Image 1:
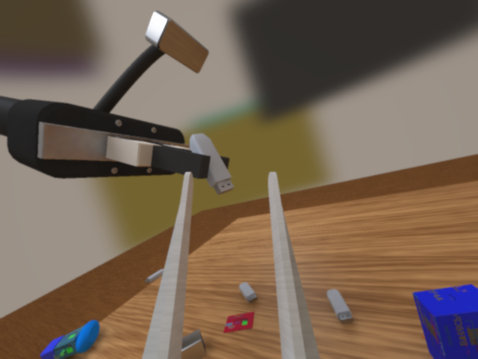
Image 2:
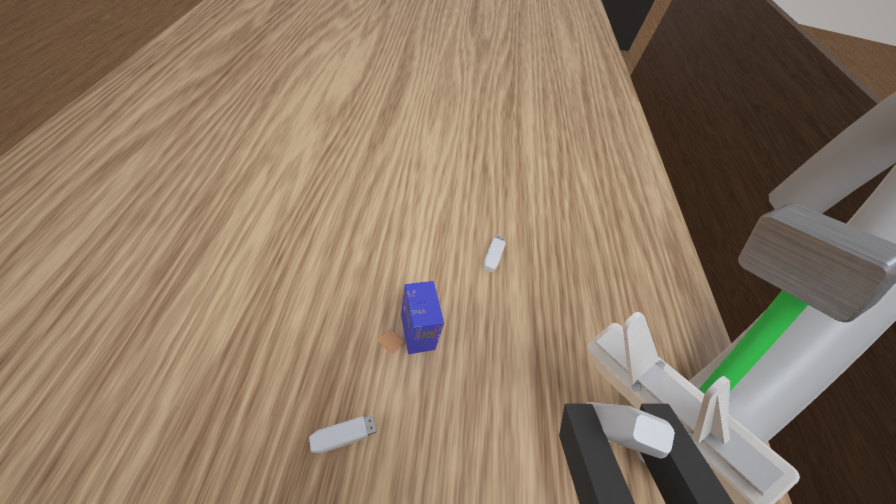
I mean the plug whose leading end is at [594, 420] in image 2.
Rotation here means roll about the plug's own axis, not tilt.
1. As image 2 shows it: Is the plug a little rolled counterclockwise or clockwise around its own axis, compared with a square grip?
clockwise
